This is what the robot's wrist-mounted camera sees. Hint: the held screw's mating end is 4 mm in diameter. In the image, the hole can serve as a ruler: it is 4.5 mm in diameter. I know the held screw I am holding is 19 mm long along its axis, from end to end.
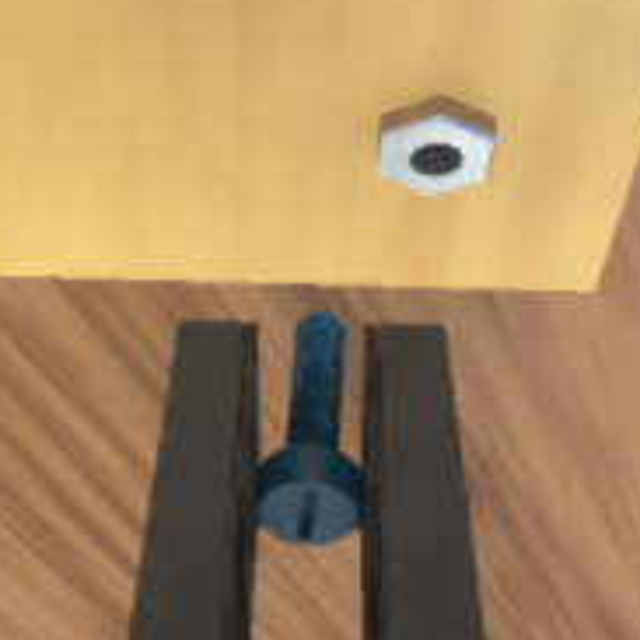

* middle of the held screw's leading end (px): (320, 329)
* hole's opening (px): (436, 159)
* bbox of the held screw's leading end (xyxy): [294, 310, 346, 347]
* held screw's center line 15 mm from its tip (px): (310, 475)
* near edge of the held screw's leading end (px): (319, 310)
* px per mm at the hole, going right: 12.3
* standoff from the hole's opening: 16 mm
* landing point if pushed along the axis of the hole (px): (321, 167)
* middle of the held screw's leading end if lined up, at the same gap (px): (443, 322)

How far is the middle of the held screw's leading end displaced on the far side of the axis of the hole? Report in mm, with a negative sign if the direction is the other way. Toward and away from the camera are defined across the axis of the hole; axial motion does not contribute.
1

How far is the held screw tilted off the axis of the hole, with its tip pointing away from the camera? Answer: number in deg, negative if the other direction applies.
15.0

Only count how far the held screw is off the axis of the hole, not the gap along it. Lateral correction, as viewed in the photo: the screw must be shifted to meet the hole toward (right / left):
Right

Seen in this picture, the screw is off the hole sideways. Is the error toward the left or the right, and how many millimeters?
Toward the left, 9 mm
